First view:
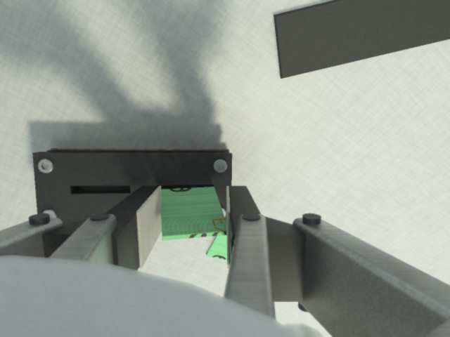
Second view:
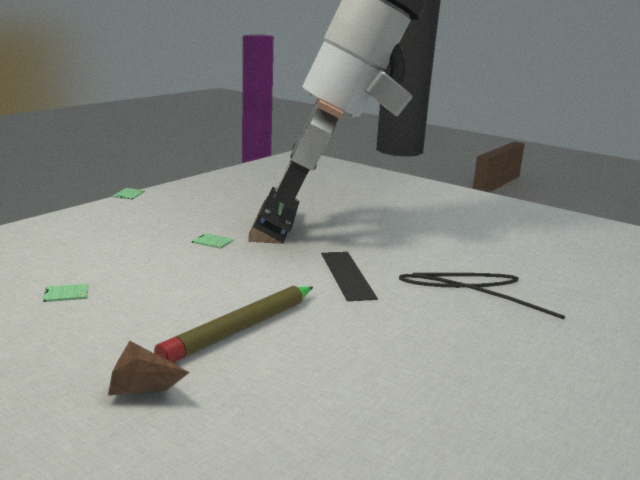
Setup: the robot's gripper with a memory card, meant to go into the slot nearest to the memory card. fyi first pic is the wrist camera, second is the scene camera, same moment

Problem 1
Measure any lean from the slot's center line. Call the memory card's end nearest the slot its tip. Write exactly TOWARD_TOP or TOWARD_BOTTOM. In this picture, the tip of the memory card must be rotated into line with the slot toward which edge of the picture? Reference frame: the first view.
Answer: TOWARD_BOTTOM
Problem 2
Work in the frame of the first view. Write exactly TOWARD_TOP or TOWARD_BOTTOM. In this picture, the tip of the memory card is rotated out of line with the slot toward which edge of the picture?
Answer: TOWARD_TOP
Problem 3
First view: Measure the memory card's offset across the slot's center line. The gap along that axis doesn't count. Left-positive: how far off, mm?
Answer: -1.1 mm
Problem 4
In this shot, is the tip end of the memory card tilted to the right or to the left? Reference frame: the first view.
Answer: It's tilted to the left.
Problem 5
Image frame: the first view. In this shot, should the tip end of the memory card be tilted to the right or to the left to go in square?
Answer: It should be tilted to the right.
